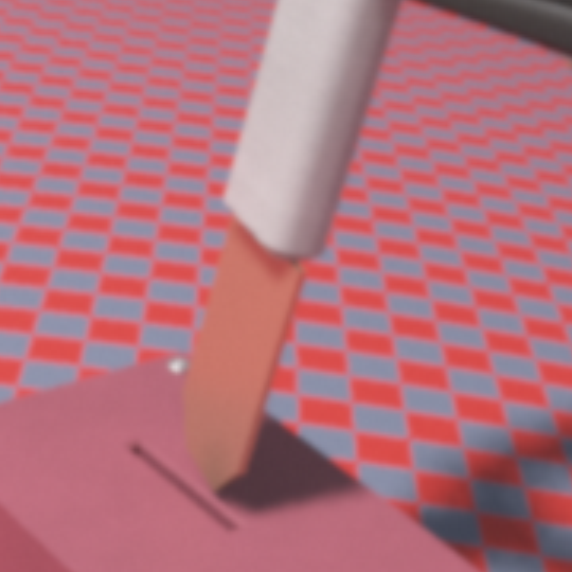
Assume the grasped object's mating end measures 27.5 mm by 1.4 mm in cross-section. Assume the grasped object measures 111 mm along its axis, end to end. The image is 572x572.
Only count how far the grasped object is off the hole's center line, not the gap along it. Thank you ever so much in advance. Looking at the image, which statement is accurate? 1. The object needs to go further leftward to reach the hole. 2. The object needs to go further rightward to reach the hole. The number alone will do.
1

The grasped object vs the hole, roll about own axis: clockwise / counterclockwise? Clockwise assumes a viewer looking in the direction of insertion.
Clockwise

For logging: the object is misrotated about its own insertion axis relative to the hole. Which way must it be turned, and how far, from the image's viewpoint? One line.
counterclockwise 19.3 degrees

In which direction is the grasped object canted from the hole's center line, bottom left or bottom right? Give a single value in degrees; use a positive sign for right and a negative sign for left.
-6.8

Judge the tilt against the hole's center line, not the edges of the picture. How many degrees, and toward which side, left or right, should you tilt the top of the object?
6.8 degrees, left

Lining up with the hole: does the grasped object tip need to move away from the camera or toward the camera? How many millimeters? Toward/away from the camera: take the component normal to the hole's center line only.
Toward, 3 mm

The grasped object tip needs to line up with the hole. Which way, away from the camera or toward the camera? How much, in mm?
Toward, 3 mm

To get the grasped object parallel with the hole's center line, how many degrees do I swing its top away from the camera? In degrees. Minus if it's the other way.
-4.2

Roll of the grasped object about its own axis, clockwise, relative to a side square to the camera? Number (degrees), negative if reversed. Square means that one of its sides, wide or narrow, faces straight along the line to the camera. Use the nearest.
-28.2

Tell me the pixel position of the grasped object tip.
(201, 468)

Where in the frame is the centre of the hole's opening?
(183, 482)

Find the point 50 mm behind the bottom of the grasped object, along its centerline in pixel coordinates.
(278, 207)

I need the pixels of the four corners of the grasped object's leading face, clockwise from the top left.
(185, 446), (189, 446), (217, 491), (213, 491)

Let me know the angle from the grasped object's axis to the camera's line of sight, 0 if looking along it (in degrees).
61.4 degrees

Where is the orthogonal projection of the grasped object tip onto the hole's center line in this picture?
(184, 475)

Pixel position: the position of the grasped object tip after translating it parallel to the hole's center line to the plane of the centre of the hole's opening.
(200, 475)
